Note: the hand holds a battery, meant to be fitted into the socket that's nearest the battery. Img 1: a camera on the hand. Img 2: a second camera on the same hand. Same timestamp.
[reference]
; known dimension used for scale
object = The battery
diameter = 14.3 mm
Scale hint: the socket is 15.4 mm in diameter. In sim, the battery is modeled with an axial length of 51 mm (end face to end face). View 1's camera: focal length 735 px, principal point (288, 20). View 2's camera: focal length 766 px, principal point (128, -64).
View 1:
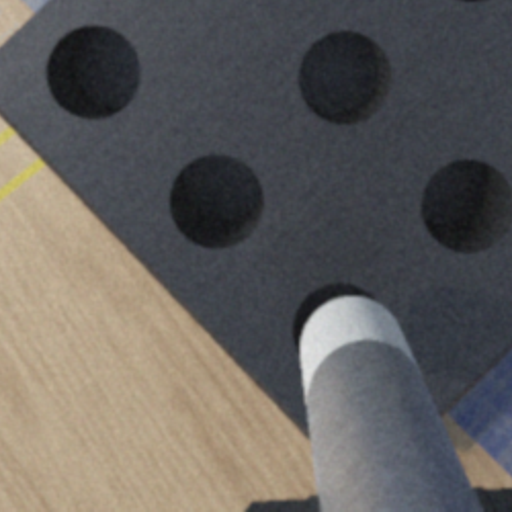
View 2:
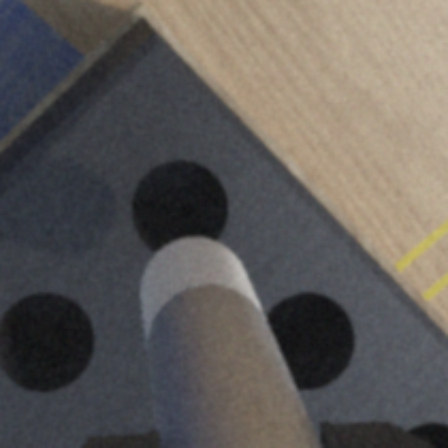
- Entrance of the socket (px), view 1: (339, 330)
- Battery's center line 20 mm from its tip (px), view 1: (373, 424)
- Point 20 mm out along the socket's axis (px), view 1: (352, 390)
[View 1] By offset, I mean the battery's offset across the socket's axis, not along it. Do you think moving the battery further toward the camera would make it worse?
Yes
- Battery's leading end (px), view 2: (194, 290)
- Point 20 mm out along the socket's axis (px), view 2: (198, 261)
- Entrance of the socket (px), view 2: (179, 209)
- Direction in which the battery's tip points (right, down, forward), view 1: [-0.03, 0.01, 1.00]
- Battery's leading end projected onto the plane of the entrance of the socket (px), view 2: (178, 240)
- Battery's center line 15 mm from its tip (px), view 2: (210, 349)
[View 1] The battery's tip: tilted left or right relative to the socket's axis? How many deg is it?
1° left
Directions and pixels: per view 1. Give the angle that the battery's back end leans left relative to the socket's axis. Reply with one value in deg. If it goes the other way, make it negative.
-1
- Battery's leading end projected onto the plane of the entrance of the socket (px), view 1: (341, 301)
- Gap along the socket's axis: 1.7 cm
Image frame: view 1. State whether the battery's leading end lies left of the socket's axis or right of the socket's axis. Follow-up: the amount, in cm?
0.1 cm right
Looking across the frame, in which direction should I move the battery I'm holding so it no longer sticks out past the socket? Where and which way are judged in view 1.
To the left.
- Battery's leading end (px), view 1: (351, 347)
